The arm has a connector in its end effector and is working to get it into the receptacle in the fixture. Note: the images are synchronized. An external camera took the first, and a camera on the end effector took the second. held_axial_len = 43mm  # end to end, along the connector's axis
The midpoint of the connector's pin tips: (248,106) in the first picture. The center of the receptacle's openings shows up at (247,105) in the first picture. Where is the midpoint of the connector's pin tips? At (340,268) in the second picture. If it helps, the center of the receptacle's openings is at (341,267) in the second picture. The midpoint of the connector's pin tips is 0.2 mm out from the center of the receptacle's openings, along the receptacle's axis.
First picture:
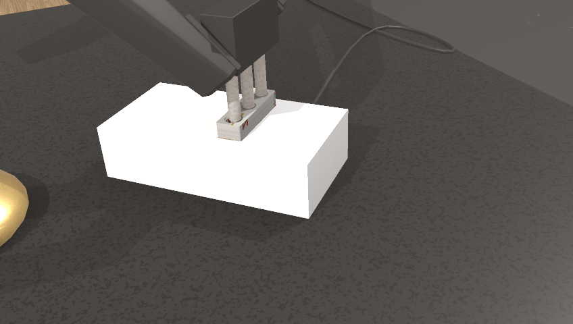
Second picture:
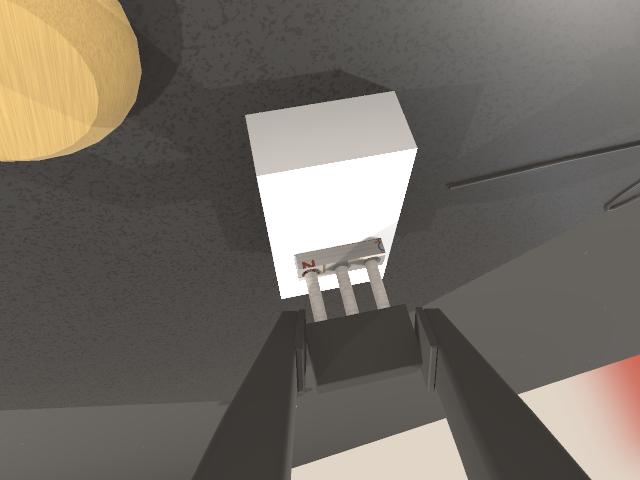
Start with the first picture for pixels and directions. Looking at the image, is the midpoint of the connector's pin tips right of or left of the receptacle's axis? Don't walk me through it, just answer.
right
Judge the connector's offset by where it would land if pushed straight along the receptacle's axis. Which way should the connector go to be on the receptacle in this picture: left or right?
left
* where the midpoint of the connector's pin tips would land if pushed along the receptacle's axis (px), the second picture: (340,268)
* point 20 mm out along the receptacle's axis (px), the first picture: (243,59)
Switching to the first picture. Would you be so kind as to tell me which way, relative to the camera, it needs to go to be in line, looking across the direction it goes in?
Away from the camera
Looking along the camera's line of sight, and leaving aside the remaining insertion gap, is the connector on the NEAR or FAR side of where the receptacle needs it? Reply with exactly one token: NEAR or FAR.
NEAR
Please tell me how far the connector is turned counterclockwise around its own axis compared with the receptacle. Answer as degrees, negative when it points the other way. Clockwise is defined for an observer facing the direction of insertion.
-1
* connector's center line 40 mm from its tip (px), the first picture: (240,9)
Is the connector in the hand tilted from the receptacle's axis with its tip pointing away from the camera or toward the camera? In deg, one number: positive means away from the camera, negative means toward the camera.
0
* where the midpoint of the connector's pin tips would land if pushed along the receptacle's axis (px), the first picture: (248,106)
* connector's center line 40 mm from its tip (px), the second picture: (367,370)
